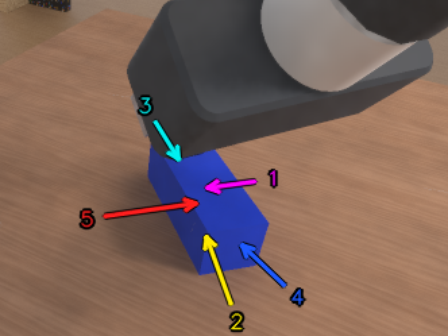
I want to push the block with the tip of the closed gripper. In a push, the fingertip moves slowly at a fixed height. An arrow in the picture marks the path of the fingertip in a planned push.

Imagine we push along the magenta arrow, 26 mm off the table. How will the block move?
It slides along with almost no turn.
